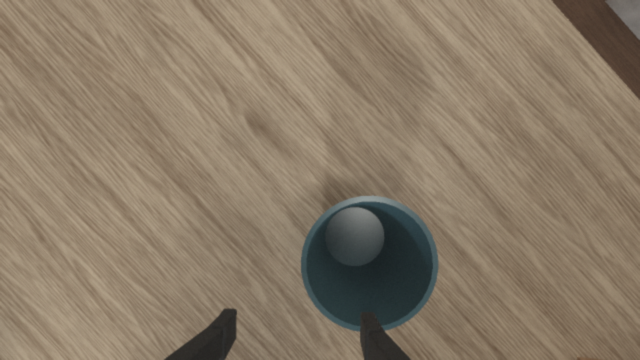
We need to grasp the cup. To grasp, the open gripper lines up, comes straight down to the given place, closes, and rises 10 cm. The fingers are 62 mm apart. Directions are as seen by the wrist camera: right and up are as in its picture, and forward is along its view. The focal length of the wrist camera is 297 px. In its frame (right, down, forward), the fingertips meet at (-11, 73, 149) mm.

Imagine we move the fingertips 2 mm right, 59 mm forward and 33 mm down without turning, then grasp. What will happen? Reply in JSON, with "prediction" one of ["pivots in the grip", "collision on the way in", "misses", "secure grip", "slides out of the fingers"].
{"prediction": "misses"}
